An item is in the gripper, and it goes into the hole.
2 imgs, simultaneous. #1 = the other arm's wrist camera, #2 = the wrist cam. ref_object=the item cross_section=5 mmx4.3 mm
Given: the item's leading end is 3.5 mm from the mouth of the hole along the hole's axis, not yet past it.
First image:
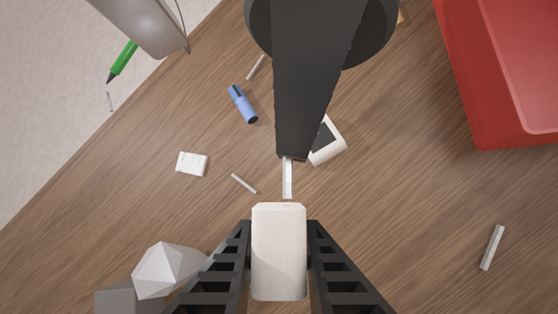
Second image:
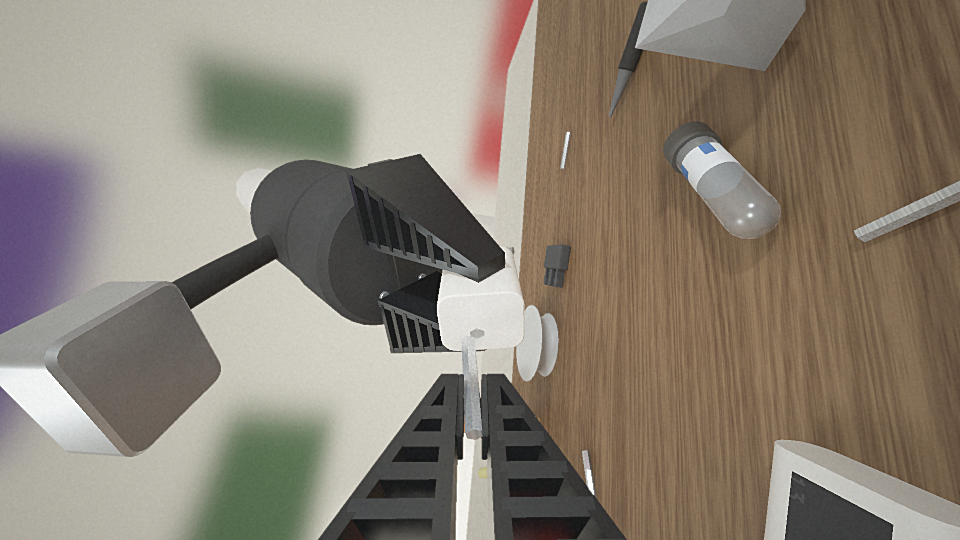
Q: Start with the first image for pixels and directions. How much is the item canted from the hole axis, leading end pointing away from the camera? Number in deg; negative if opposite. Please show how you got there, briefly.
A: If it were straight, the item would be seen about 86° from end-on
It's seen about 89° from end-on
Its rear end leans 89 - 86 = 3° further from the camera, so its leading end points nearer to the camera
=> -3

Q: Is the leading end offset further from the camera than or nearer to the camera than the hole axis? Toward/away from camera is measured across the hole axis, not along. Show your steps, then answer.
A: The first image: leading end at [288, 198], hole at [288, 205]
The second image: leading end at [468, 340], hole at [477, 334]
Let g be the gap along the axis, d the offset away from the first image's camera, and s the offset to the right in the first image
s ≈ -0.3 mm
In the first image it looks 3.1 mm out along the axis: 0.99 g + 0.11 d = 3.1
In the second image it looks -3.1 mm across the axis (right is positive): 1.0 d + 0.01 s = -3.1
Solving: g = 3.5 mm, d = -3.1 mm
=> Nearer
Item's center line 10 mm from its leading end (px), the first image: [287, 177]
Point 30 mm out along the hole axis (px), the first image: [288, 144]
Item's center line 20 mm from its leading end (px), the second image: [471, 385]
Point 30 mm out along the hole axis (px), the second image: [478, 404]
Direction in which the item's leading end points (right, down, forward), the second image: [-0.07, -0.47, 0.88]
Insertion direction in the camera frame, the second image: [-0.02, -0.48, 0.88]
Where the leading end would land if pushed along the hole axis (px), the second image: [468, 334]
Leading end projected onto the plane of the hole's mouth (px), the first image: [288, 206]

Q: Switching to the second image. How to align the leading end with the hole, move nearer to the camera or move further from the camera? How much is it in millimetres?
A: 0.2 mm further

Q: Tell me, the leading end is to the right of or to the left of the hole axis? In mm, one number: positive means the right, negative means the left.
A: -3.2
